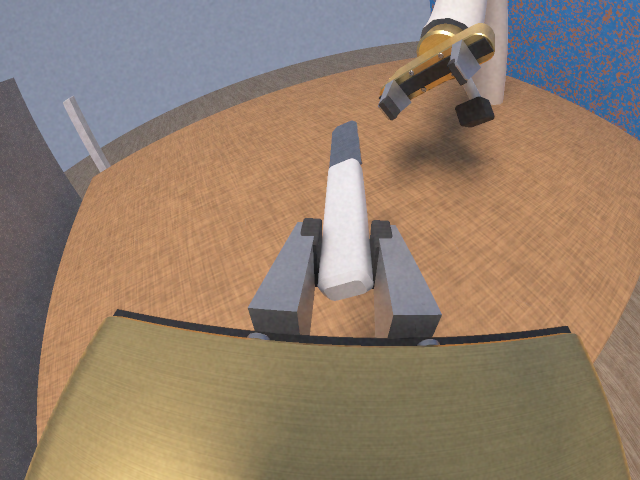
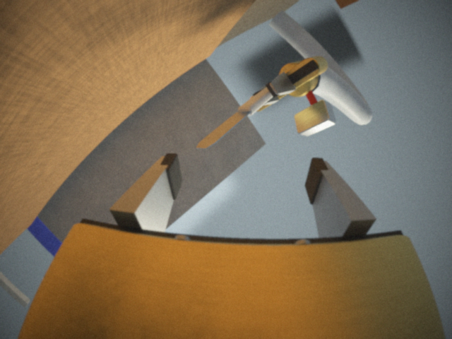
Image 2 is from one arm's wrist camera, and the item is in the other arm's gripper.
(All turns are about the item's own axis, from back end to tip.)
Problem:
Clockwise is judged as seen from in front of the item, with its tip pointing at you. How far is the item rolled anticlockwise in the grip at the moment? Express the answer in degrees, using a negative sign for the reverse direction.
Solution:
-25.9

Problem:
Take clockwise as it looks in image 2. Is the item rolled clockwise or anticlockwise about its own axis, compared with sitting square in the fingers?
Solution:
Clockwise
